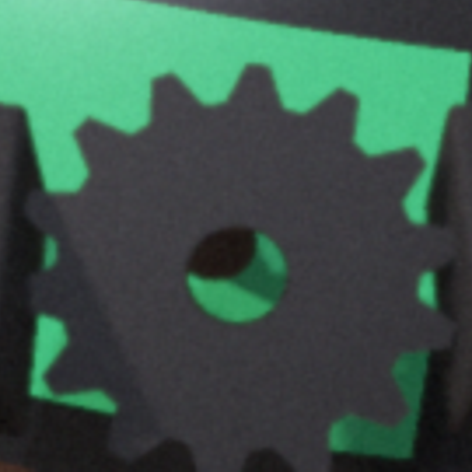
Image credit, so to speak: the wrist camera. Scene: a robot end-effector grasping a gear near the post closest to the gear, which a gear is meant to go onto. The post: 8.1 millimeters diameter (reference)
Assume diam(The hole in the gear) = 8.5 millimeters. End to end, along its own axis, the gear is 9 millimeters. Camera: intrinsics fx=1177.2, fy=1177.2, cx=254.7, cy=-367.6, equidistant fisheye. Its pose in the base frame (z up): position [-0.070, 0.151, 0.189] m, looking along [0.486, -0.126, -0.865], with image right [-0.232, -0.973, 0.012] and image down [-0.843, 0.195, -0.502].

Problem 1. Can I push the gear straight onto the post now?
No. Shift the gear 2.2 mm to the left and 3.2 mm toward the top of the picture. Then guide it straight on.

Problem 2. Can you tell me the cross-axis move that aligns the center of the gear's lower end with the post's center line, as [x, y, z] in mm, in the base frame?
[3.6, 1.4, 0.0]

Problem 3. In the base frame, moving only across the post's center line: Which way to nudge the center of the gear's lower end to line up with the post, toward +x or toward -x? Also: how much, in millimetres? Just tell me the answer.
+x, 3.6 mm

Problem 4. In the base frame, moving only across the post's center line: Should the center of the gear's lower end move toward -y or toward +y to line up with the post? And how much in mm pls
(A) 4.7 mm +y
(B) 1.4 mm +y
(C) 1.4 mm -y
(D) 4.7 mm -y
B

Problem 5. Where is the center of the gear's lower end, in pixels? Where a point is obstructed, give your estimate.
(237, 274)

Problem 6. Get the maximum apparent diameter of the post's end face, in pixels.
88 px

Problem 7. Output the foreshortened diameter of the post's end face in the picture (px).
84 px

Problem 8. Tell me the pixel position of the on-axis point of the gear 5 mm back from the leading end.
(237, 275)

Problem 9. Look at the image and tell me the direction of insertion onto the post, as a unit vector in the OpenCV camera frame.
[-0.01, 0.50, 0.86]

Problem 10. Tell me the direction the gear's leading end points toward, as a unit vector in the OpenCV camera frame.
[-0.01, 0.51, 0.86]

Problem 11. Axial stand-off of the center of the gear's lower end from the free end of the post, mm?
Unclear from nearly end-on: about 4 to 16 mm. A look from the side would settle it.

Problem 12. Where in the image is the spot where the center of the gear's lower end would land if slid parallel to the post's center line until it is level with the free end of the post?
(237, 273)
